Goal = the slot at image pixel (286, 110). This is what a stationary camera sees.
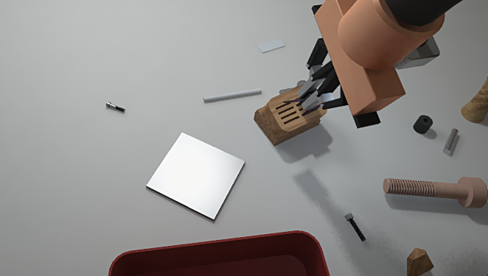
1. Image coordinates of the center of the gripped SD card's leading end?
[291, 101]
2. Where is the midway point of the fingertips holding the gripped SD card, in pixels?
[304, 100]
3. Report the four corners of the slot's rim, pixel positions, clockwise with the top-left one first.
[278, 113], [293, 106], [294, 107], [279, 114]
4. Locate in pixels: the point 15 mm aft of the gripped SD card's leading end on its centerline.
[298, 100]
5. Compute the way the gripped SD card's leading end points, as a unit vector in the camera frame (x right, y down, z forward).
[-0.39, 0.06, 0.92]
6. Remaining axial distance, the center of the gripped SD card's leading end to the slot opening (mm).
Unclear at this size: about 12 to 72 mm. A closer look would settle it.
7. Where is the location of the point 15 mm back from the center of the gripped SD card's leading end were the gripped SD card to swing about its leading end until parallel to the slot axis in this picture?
[295, 96]
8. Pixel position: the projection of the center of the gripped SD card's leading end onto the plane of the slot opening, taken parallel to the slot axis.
[279, 112]
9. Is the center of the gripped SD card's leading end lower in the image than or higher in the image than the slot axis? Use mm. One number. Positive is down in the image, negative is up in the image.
4
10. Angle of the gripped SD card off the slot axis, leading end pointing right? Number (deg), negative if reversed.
-12
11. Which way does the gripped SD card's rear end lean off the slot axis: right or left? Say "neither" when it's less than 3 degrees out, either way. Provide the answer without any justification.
Right
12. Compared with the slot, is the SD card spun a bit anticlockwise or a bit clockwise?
clockwise
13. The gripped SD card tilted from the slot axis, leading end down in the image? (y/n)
No
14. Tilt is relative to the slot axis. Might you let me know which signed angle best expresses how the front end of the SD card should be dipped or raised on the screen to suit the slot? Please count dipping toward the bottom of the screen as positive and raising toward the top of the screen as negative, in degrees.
+17°
